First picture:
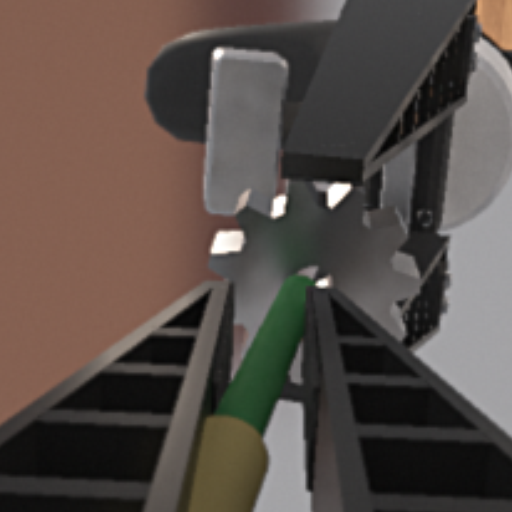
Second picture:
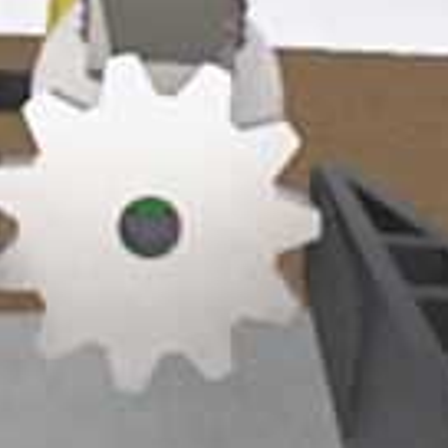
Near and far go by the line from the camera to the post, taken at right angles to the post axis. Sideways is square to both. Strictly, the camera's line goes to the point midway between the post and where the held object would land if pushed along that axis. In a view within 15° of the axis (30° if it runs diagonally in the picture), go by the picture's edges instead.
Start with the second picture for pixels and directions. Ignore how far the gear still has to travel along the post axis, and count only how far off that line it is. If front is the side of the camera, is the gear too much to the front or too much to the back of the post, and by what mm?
Too much to the back, 2 mm.
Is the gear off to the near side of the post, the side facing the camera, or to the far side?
far
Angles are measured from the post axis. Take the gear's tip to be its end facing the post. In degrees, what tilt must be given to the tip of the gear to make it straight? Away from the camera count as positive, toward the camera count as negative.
-8°
